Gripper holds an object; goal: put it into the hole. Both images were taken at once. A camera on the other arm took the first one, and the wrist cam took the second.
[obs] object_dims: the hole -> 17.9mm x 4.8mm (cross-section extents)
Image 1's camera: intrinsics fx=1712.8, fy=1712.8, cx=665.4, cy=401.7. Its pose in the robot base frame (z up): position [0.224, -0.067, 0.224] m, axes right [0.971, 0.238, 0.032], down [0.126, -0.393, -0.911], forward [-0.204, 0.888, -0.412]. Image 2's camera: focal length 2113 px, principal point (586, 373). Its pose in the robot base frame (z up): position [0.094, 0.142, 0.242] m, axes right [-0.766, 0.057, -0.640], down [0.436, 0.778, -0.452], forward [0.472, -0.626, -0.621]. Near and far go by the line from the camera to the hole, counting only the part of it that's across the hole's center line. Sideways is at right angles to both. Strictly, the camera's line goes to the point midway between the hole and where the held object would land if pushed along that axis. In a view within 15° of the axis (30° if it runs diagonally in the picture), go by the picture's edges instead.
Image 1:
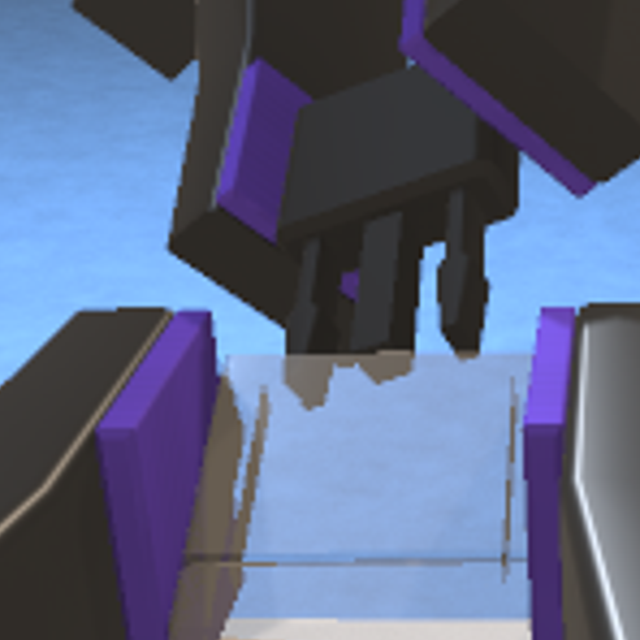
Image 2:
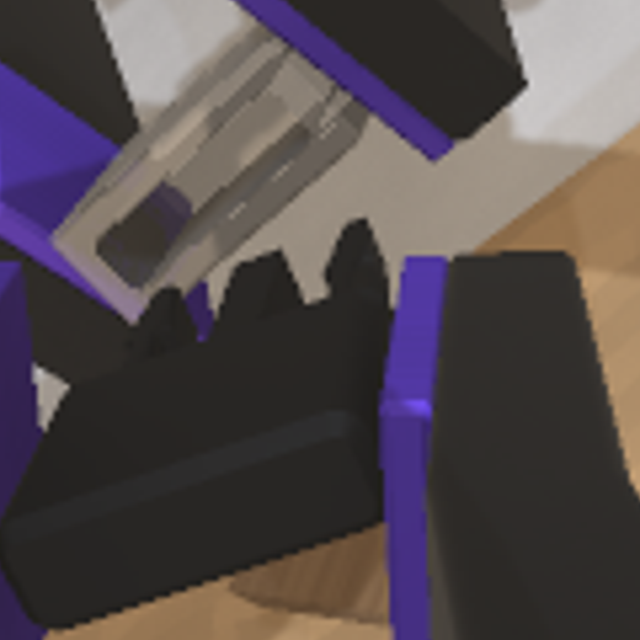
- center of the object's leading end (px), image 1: (380, 367)
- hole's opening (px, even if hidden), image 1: (391, 393)
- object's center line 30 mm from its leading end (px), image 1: (405, 133)
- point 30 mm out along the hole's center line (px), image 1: (423, 124)
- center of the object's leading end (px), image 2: (270, 280)
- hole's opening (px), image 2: (201, 192)
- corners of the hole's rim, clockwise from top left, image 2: (88, 246), (268, 85), (317, 137), (137, 295)
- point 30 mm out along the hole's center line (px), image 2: (97, 354)
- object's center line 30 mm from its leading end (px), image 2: (206, 482)
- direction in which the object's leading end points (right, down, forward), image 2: [-0.02, -0.40, 0.91]
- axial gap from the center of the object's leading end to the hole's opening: 8.5 mm
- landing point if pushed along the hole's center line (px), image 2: (290, 238)
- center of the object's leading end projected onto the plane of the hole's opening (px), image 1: (370, 451)
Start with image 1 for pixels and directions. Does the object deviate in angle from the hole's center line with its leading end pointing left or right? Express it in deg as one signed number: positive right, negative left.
+0.9
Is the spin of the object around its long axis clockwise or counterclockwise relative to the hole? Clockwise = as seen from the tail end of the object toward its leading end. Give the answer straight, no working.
clockwise
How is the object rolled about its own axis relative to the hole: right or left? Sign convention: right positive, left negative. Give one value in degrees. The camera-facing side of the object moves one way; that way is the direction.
-21.5
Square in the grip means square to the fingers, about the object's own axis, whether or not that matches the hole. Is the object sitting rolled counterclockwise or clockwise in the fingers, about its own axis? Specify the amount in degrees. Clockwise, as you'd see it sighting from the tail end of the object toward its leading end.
counterclockwise, 19.5°
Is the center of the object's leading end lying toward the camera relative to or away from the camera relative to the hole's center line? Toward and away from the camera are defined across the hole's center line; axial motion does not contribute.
away
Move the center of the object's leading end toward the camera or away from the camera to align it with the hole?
toward
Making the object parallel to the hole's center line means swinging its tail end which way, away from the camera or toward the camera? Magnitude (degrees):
toward, 3.0°
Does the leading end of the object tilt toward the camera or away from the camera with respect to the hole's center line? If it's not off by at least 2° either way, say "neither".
toward
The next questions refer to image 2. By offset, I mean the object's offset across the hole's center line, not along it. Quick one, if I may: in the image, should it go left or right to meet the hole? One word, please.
left
